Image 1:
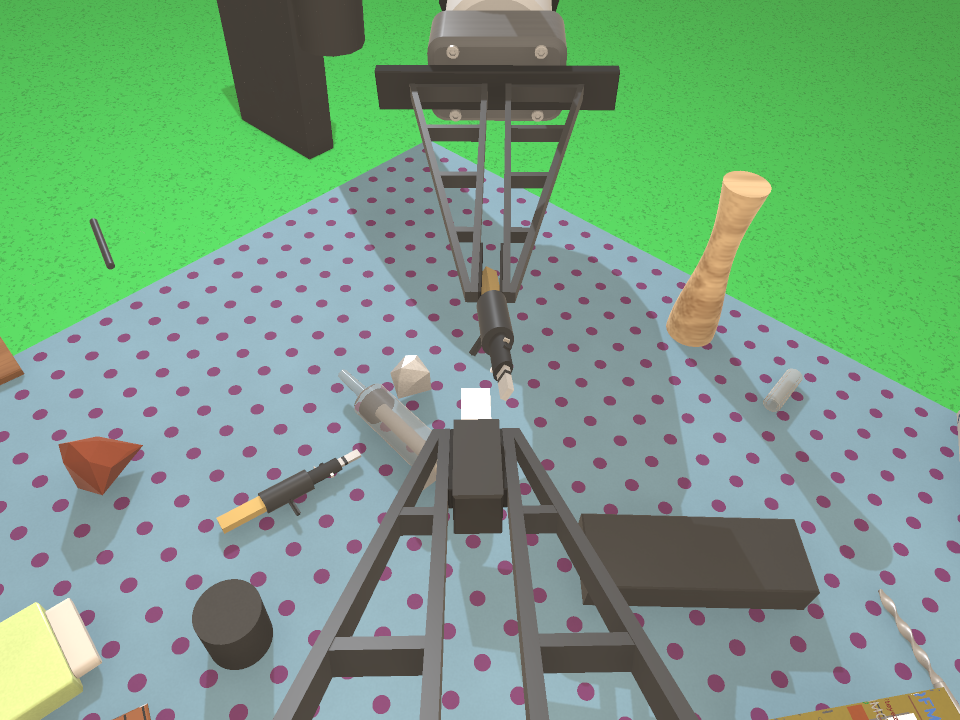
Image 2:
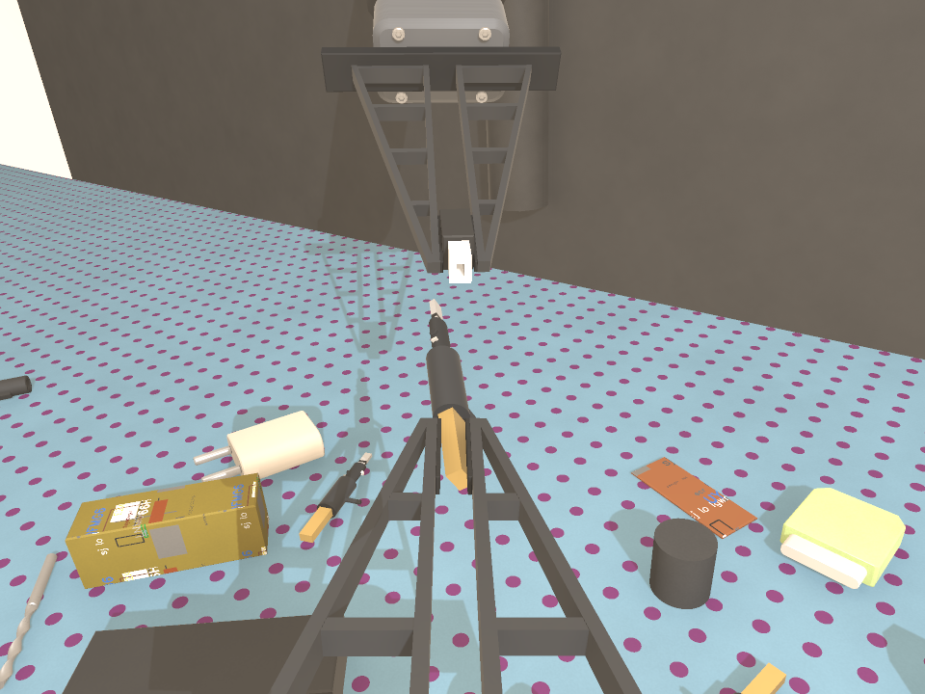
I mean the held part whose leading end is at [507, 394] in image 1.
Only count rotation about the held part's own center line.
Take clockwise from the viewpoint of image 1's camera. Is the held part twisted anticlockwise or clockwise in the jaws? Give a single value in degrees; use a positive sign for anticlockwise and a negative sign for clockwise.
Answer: -30

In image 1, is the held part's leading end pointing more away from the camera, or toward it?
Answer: toward

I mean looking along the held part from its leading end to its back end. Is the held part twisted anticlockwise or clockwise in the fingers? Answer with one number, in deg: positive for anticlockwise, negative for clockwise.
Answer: -30

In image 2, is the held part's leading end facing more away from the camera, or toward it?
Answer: away

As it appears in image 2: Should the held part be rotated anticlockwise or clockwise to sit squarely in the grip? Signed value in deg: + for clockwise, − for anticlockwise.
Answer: 30
